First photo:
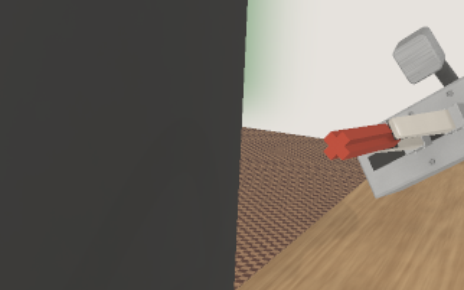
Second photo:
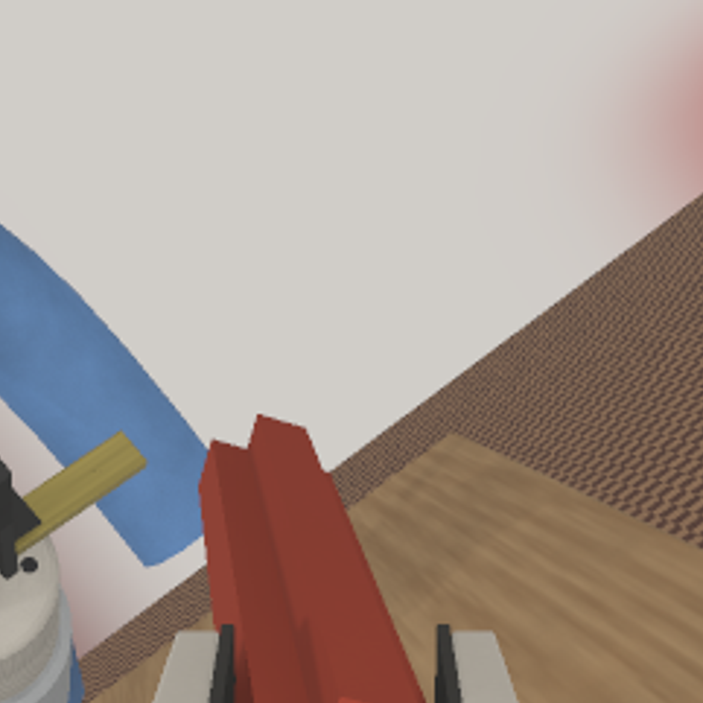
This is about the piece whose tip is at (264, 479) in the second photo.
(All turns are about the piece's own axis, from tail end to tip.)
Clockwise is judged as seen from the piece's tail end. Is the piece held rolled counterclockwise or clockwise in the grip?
clockwise
